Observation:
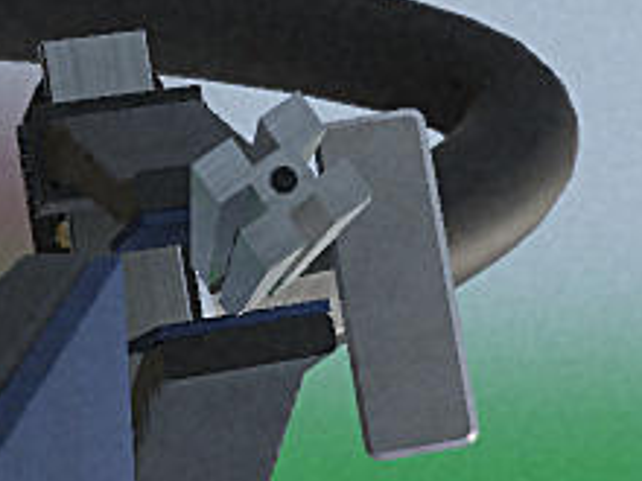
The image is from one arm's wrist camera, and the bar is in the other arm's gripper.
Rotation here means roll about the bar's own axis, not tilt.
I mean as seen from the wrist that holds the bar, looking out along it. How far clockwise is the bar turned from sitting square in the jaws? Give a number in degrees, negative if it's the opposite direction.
26.1

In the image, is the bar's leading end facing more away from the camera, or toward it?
toward

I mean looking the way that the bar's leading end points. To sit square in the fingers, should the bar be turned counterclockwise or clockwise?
counterclockwise

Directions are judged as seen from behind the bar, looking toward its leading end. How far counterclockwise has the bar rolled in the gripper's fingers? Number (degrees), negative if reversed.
-26.1
